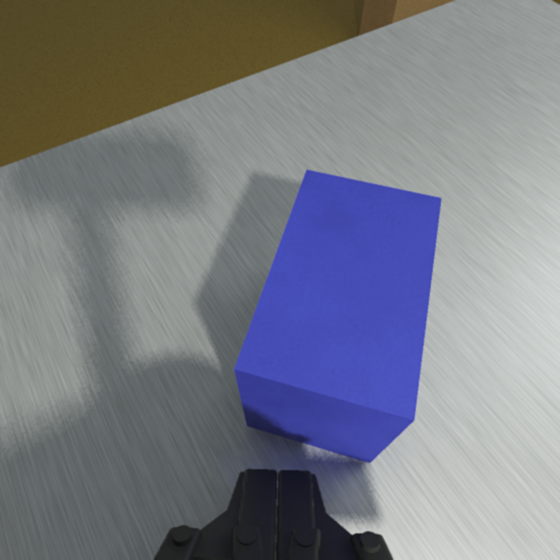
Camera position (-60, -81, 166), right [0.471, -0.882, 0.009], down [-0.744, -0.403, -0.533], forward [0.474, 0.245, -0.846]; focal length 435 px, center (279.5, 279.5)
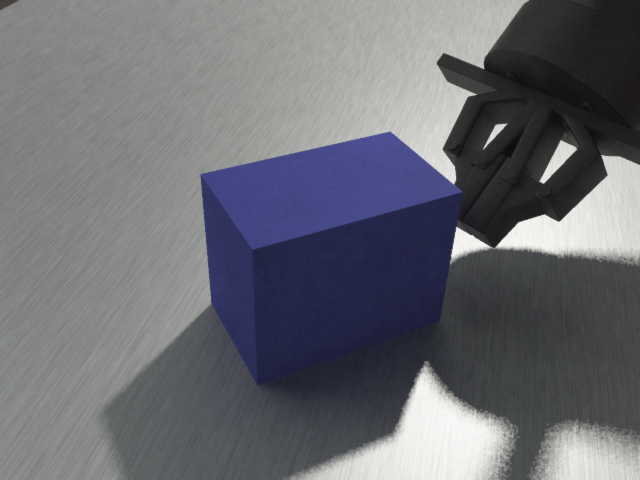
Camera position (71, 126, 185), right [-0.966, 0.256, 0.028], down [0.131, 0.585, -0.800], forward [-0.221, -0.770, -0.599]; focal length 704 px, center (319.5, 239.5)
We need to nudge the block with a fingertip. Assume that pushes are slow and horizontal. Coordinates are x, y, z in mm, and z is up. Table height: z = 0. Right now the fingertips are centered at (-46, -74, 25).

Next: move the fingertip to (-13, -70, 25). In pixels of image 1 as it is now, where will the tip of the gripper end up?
(313, 388)

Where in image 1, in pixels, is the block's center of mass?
(338, 318)

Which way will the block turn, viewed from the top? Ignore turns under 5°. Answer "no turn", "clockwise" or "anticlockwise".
no turn
